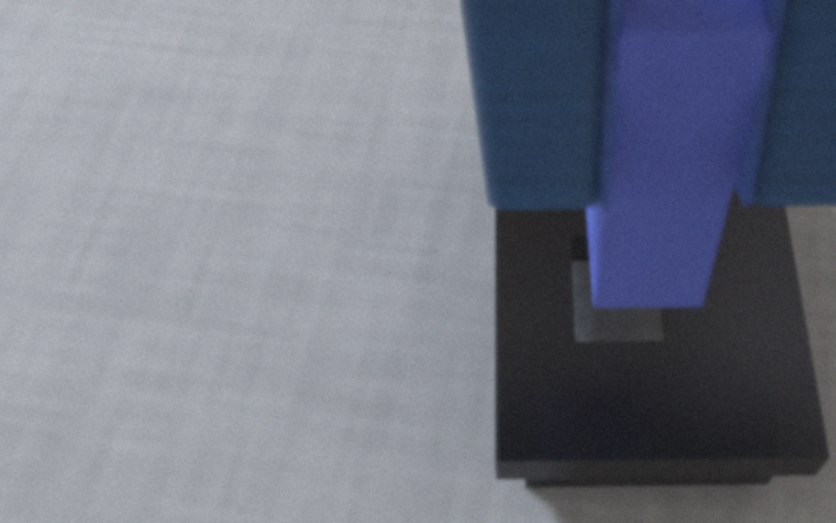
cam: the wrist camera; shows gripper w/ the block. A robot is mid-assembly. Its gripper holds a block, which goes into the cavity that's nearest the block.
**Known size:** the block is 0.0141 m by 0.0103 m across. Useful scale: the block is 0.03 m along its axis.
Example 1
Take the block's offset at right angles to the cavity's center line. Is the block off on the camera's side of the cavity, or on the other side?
the camera's side
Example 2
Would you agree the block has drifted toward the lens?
Yes
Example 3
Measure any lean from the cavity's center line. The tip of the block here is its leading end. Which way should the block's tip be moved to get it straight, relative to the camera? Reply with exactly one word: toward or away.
away
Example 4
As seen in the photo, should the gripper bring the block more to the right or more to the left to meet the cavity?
It should bring it more to the left.
